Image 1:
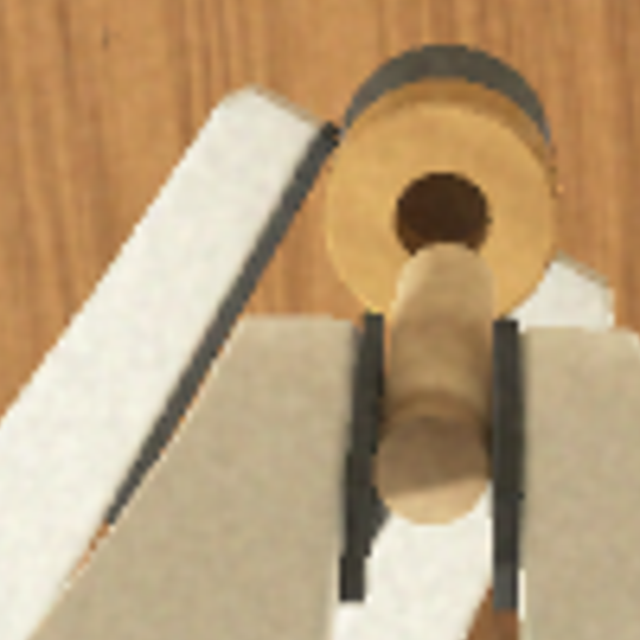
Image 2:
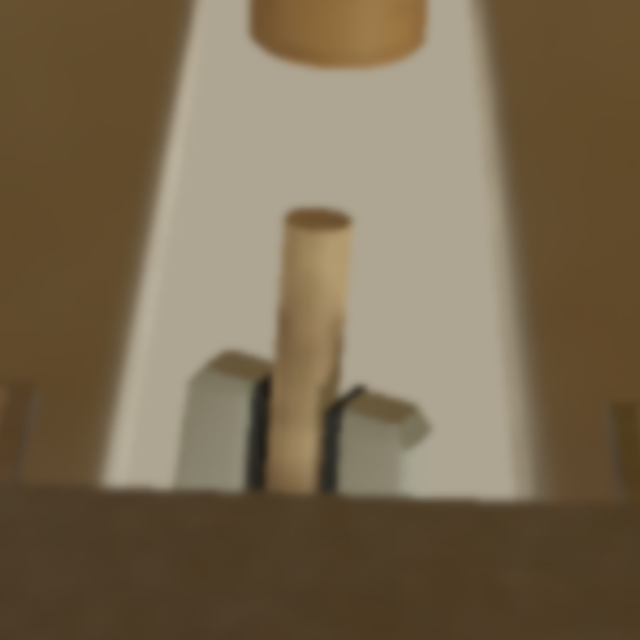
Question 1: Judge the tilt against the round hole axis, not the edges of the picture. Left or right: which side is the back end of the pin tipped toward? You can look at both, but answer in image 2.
Left
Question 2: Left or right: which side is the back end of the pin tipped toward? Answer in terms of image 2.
Left
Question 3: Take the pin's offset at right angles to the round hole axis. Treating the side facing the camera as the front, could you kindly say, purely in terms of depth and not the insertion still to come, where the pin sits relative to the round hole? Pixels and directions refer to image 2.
In front of it
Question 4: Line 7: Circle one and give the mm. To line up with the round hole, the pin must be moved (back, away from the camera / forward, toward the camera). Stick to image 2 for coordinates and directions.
Back, away from the camera, 0.9 mm
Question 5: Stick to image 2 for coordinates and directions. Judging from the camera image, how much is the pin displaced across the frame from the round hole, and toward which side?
0.9 mm toward the left
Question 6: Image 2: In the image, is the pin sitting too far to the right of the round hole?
No
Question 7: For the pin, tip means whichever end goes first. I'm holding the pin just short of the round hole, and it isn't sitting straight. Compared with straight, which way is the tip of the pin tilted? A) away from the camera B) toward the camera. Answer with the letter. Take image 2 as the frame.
A
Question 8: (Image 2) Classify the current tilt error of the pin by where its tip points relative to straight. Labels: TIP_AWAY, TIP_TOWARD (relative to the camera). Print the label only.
TIP_AWAY
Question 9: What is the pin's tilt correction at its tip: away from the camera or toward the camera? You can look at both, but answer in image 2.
The tip needs 5.7° toward the camera.
